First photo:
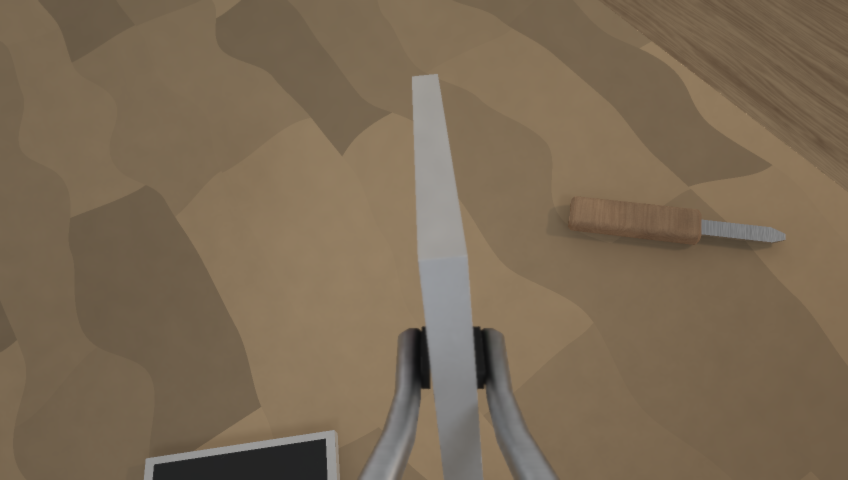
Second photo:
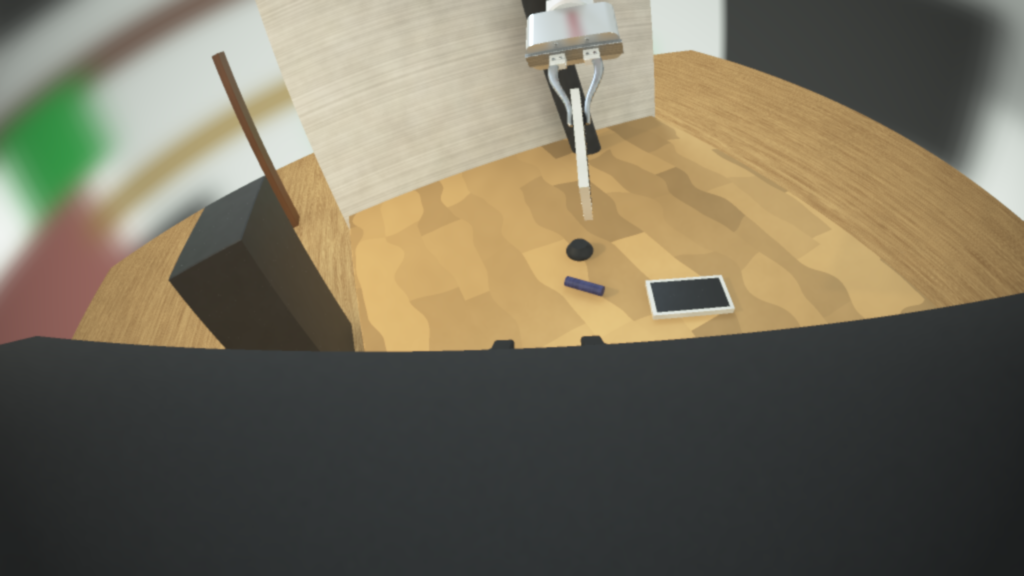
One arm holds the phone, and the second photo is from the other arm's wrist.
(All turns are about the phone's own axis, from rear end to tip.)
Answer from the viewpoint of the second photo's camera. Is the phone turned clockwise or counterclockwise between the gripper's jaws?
clockwise
